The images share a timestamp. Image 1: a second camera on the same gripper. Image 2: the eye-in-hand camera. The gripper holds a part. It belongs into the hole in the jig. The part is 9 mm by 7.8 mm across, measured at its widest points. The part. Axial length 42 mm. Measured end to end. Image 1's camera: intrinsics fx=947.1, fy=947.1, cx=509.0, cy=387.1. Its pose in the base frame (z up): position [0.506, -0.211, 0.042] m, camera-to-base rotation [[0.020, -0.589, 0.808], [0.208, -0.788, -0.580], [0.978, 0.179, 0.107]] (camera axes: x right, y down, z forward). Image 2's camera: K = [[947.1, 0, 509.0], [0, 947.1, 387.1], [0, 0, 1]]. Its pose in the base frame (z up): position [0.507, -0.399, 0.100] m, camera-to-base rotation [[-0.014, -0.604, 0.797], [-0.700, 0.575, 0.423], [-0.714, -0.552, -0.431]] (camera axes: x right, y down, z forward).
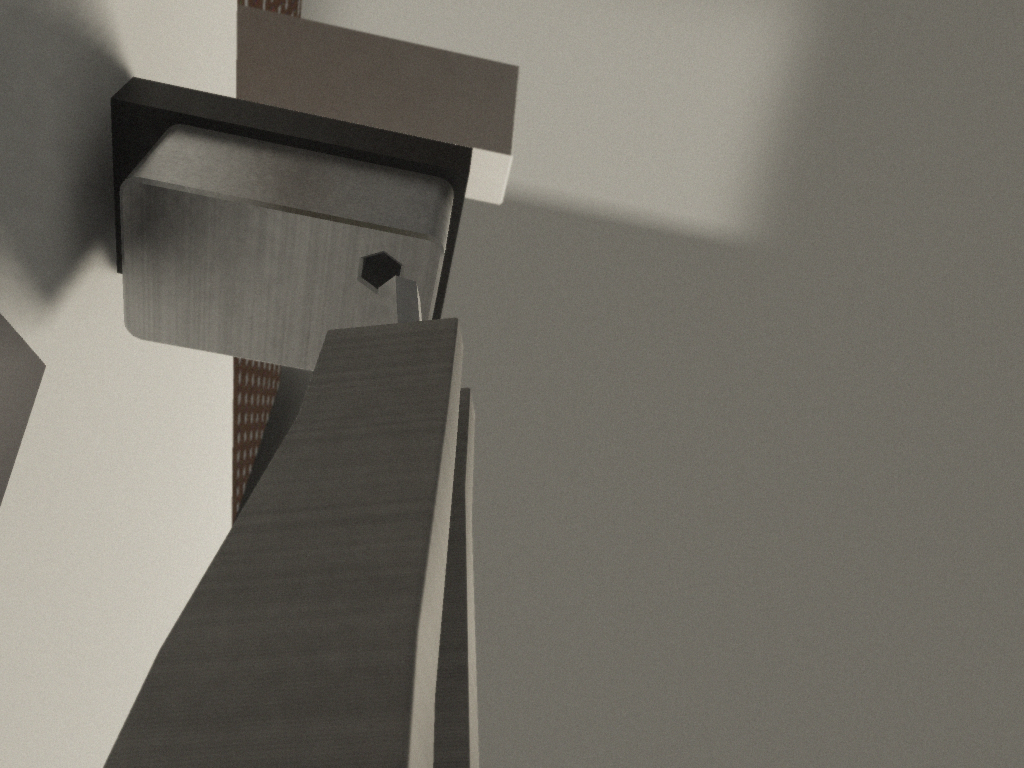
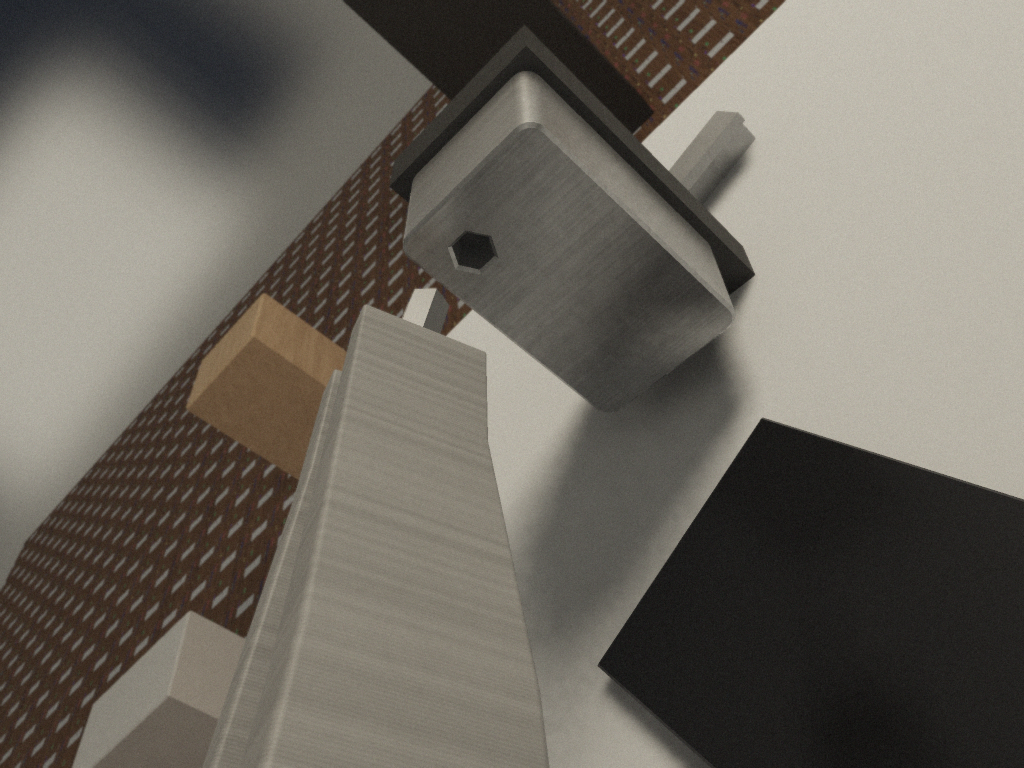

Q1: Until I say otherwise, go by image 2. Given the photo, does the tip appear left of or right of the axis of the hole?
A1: left
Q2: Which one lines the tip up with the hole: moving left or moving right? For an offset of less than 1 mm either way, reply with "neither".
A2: right
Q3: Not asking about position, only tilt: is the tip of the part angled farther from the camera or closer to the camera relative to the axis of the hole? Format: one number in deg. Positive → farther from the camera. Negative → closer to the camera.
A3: 5
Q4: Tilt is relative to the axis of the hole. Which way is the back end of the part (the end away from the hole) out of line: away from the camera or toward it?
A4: Toward it
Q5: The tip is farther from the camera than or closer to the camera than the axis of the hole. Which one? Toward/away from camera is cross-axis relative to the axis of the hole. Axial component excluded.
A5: farther
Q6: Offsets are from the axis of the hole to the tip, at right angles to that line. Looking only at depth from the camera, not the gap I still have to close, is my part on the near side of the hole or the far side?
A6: It's on the far side.
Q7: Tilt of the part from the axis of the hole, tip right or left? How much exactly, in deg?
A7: right, 7°
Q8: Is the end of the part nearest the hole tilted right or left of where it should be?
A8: right
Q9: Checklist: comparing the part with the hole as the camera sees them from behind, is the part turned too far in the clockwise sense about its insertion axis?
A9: No
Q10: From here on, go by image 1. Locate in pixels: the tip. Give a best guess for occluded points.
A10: x=399, y=292
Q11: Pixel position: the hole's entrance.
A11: x=380, y=273
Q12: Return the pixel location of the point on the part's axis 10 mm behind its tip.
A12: x=400, y=319
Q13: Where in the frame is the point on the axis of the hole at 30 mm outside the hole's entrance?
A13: x=361, y=346
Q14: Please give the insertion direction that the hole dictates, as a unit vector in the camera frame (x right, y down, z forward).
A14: [0.02, -0.59, 0.81]
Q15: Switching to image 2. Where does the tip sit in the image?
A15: x=428, y=304
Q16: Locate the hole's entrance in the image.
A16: x=473, y=252
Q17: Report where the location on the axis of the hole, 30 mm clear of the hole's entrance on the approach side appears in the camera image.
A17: x=470, y=327
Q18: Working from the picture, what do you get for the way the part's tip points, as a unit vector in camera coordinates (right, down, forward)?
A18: [0.09, -0.53, 0.84]
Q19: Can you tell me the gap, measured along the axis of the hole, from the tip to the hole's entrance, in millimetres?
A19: 19 mm
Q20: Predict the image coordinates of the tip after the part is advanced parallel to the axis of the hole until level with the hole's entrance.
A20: x=432, y=259
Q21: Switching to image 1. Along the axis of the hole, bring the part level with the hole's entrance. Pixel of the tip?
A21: x=409, y=249
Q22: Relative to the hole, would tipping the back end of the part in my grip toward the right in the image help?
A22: No
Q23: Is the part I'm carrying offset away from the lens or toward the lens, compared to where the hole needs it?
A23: It's offset toward the lens.
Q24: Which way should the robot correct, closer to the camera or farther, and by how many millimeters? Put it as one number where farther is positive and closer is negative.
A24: +8 mm
